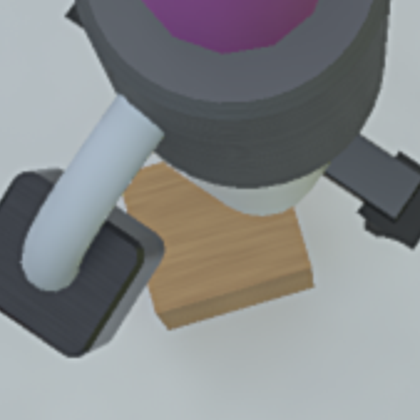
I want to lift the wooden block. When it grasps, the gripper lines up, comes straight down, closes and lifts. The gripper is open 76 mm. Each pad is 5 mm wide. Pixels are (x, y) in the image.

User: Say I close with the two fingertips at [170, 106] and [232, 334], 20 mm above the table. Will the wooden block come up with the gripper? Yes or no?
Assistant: Yes
